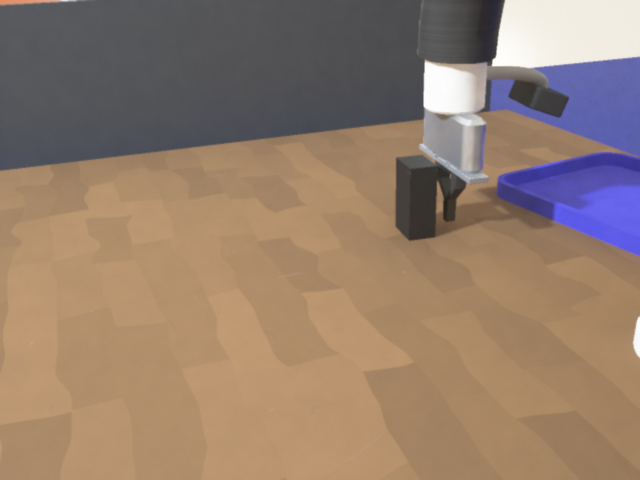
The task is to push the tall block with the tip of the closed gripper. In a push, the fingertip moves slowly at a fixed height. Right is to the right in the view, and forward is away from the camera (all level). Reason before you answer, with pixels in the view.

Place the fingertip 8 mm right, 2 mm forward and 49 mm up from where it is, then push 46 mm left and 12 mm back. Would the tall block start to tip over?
Center of mass: (415, 197)
Path: (457, 175) to (415, 180)
The push is 58 mm up, and the edge of the base is 15 mm past the center of mass.
Tipping takes table friction over about 0.3, and most tables have more.
Answer: Yes.
